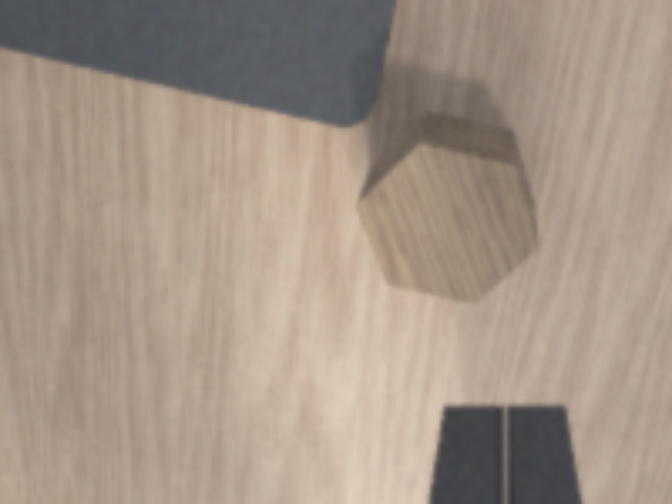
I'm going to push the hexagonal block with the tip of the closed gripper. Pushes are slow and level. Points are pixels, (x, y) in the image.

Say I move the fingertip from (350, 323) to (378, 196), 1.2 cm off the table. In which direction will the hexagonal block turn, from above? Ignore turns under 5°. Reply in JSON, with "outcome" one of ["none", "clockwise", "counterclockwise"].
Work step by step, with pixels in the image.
In the image, it goes mostly up.
The center of mass is at (450, 206).
The push's line passes left of the center of mass.
Pushing up, left of the center of mass, turns it clockwise.
Answer: {"outcome": "clockwise"}
